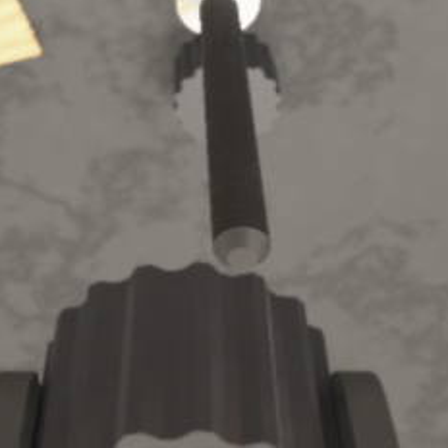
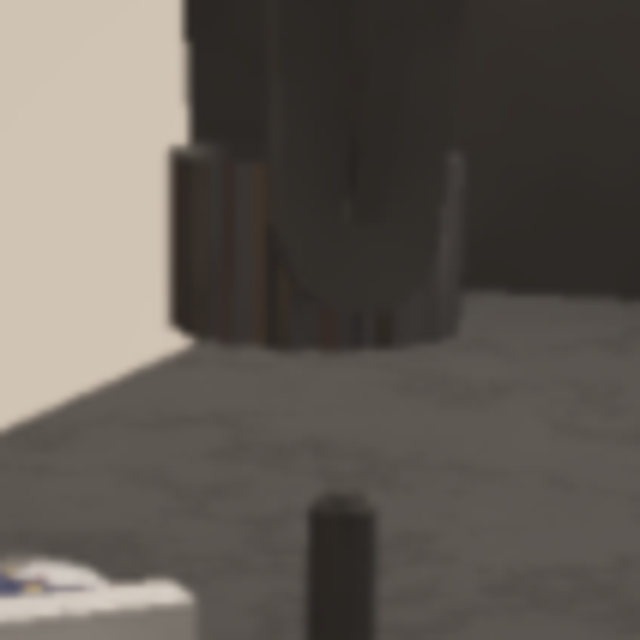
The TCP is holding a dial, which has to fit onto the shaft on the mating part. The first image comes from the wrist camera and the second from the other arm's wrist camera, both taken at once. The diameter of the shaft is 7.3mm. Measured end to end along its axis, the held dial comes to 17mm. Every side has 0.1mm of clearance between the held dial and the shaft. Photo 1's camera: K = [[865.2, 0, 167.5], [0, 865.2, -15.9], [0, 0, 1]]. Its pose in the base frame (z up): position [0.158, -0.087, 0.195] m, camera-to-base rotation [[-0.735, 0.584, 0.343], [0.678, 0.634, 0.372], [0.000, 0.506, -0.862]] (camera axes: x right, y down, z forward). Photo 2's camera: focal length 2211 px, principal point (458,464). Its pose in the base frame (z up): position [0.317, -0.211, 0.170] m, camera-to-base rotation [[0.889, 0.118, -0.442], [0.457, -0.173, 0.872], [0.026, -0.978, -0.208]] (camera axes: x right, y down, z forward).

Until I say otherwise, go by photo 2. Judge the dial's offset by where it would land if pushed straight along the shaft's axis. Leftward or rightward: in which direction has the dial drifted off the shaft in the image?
Leftward
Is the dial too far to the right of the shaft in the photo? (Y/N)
N
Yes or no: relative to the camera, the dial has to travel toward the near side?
No
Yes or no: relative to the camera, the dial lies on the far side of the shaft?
No
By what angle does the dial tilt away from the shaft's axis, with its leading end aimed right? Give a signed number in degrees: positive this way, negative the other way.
0
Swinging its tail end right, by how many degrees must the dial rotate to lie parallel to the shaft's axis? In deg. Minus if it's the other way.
0
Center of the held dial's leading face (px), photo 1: (186,358)
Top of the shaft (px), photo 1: (242,258)
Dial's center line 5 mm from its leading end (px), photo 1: (186,404)
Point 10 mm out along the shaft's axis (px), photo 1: (249,327)
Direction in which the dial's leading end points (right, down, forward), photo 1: [0.03, -0.51, 0.86]
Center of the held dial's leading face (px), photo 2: (313,326)
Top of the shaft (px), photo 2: (342,489)
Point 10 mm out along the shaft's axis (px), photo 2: (344,393)
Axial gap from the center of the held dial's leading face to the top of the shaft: 18.0 mm
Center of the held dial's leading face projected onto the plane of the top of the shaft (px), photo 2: (311,508)
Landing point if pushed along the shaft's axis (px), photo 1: (183,226)
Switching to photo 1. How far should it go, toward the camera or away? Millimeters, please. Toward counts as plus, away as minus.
-6.0 mm
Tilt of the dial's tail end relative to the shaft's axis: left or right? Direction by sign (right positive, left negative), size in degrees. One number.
-1
